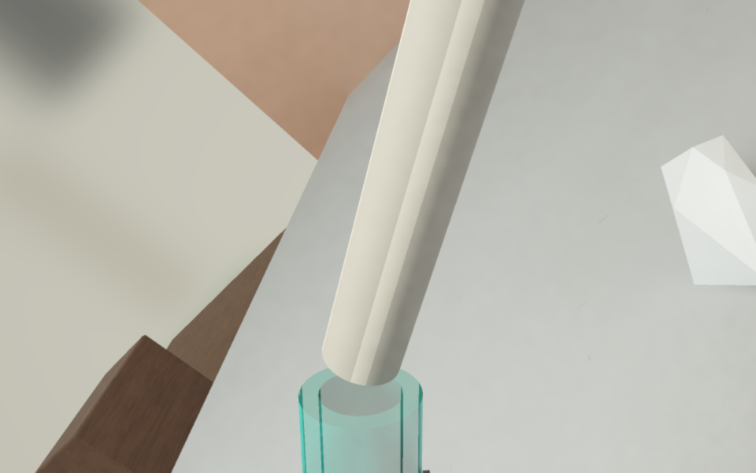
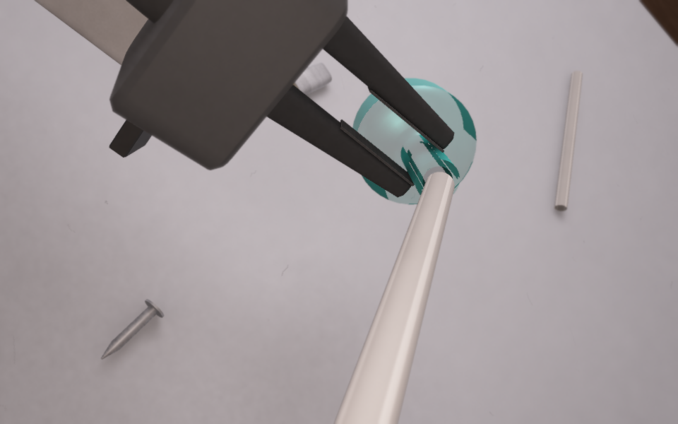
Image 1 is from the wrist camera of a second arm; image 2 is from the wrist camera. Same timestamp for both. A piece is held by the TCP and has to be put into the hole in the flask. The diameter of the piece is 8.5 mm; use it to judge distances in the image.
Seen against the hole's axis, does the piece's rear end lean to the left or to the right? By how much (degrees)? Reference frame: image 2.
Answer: Left, 18°

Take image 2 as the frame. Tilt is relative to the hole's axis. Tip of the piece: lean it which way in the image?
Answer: Left

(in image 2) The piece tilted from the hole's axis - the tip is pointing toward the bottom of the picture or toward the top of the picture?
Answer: Up

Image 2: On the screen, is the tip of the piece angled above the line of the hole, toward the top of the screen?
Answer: Yes

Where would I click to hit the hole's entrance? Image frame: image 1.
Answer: [360, 391]

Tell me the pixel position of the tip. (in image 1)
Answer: [361, 357]

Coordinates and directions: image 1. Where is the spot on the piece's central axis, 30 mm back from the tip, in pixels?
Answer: [443, 80]

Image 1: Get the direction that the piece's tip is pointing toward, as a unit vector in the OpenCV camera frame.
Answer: [-0.24, 0.86, 0.45]

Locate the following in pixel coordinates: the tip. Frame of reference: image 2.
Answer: [439, 185]

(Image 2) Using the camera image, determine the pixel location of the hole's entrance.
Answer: [437, 180]

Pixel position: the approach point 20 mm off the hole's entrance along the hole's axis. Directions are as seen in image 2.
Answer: [453, 204]

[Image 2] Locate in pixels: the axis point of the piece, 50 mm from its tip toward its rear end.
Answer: [413, 272]

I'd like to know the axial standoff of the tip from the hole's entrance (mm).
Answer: 4.3 mm

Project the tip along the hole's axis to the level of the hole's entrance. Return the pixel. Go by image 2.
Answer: [436, 180]

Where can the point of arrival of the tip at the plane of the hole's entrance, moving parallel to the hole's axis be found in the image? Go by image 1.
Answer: [362, 392]
